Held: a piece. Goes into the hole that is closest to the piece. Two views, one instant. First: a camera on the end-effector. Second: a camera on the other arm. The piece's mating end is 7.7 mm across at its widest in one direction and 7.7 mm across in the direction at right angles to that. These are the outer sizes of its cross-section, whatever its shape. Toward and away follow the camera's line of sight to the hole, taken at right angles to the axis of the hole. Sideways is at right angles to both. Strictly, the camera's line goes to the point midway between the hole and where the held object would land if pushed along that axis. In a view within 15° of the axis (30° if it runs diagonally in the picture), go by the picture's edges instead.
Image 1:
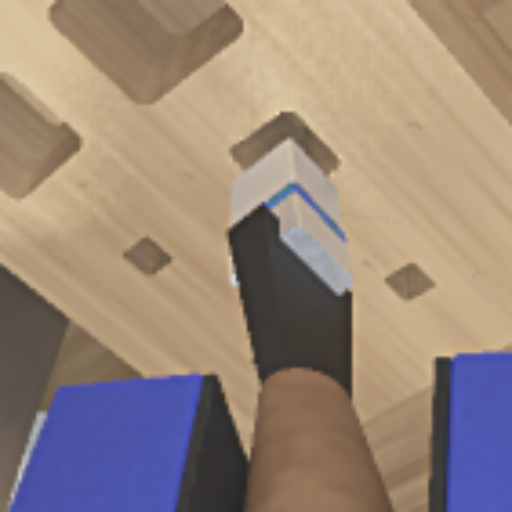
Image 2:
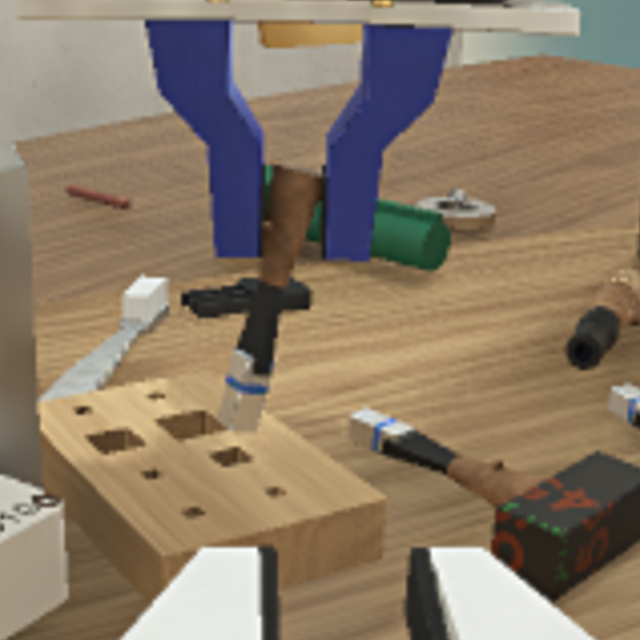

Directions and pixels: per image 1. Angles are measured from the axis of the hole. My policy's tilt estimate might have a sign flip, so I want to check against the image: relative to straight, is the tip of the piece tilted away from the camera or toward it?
The tip is tilted away from the camera.
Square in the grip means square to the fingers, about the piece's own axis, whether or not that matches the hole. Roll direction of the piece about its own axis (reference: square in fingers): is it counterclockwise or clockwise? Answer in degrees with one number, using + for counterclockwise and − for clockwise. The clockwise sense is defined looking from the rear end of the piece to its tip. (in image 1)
+30.1
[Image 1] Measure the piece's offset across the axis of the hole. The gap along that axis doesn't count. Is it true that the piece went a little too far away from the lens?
No
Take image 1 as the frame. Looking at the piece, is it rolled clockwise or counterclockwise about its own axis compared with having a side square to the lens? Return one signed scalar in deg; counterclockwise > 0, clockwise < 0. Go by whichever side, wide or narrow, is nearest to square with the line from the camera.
+34.6
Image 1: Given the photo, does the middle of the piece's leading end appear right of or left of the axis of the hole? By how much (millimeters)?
1 mm right
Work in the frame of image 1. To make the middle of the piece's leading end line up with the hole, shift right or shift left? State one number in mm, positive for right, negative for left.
-1
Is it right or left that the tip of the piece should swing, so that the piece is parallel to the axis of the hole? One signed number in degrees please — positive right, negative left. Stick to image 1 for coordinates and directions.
+8.4
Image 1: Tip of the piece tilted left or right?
Left
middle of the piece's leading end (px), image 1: (283, 186)
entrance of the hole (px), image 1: (284, 159)
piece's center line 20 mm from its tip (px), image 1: (293, 293)
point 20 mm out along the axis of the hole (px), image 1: (252, 285)
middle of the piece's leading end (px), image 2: (236, 426)
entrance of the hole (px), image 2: (231, 456)
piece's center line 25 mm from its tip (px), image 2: (261, 326)
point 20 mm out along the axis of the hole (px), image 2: (232, 378)
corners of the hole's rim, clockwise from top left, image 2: (206, 453), (238, 445), (256, 459), (223, 467)
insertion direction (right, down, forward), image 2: [-0.02, 0.92, 0.40]
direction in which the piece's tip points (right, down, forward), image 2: [-0.24, 0.93, 0.27]
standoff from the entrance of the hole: 7 mm
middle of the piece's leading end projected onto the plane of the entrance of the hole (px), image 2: (236, 453)
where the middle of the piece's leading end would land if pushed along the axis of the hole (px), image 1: (294, 145)
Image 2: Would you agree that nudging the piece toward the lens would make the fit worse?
No
